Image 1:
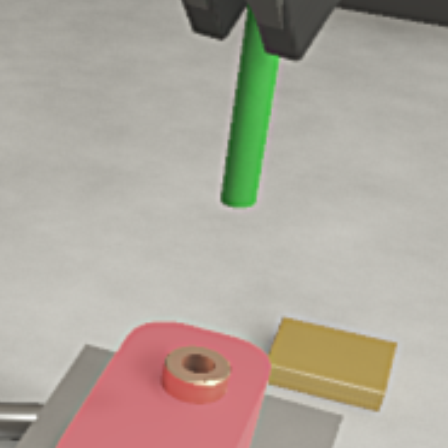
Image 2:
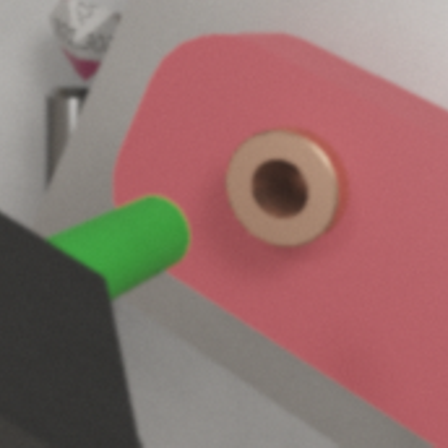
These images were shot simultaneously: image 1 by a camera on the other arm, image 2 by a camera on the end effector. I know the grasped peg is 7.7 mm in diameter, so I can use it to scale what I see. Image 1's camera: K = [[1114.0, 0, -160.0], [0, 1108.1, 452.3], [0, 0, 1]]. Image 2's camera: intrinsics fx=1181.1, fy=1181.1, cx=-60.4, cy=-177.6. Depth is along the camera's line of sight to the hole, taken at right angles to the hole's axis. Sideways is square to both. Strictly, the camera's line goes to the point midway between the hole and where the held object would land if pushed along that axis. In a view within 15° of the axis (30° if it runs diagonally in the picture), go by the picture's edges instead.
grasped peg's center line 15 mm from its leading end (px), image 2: [93, 262]
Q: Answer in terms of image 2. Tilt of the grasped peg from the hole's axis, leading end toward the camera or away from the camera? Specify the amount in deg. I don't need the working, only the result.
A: toward, 4°
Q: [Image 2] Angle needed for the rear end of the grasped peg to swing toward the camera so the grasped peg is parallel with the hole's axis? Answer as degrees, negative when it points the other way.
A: 4
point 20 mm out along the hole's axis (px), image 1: [213, 295]
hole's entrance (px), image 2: [279, 188]
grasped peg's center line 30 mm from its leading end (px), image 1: [258, 66]
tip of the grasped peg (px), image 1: [237, 200]
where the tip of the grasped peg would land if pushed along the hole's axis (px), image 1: [200, 361]
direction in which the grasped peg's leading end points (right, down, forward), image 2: [0.57, 0.08, 0.82]
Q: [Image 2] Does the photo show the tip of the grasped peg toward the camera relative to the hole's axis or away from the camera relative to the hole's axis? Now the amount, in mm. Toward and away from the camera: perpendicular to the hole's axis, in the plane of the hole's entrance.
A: away, 0.4 mm
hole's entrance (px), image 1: [198, 363]
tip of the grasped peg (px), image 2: [156, 231]
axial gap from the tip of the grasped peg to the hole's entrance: 44.5 mm
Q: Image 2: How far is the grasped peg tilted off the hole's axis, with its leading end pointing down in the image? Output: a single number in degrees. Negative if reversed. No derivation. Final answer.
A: -1
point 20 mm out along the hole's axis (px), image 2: [234, 208]
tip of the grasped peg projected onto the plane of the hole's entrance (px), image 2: [273, 182]
